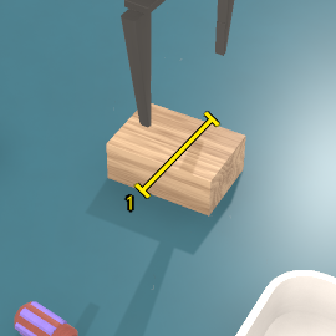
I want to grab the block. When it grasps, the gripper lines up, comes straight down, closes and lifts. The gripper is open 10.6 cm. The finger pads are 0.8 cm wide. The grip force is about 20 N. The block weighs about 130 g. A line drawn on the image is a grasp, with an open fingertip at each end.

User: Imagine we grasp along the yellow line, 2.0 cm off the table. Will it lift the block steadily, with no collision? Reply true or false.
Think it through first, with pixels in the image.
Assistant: Open fingertips: [142, 190] and [211, 119]
Way in: clear.
The fingers overlap it by 1.6 cm from their tips.
Width at the pads: 6.3 cm
Once gripped, the pads press on it head-on.
Weight: about 130 g
Center of mass: [176, 156], 0.1 cm horizontally from the middle of where it's gripped
The pads can hold that.
Answer: true
